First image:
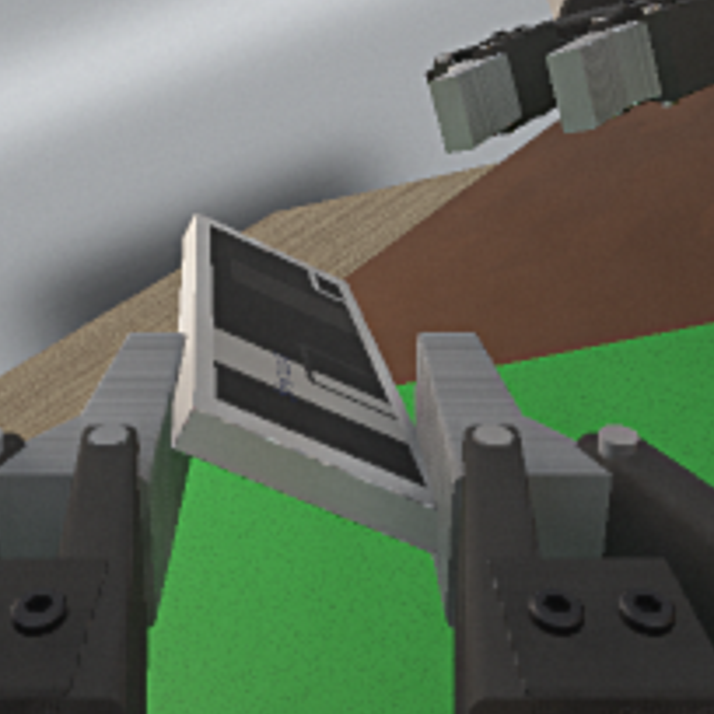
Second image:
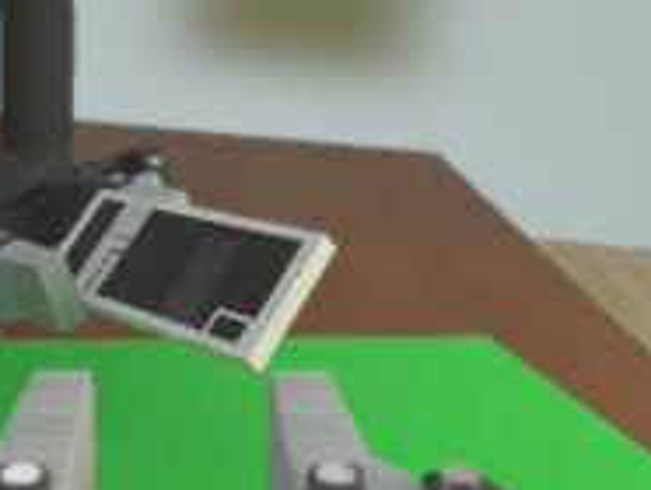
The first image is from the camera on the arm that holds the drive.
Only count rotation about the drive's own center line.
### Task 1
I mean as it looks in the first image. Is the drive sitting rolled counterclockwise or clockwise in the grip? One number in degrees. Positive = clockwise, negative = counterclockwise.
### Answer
+27.3
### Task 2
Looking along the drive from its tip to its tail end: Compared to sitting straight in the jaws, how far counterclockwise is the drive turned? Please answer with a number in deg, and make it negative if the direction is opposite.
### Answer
+27.3
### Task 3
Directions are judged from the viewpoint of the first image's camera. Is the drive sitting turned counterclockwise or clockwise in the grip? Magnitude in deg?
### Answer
27.3 degrees clockwise
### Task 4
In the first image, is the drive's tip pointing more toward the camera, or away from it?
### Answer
Away
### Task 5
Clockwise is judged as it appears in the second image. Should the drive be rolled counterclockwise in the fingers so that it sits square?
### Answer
No
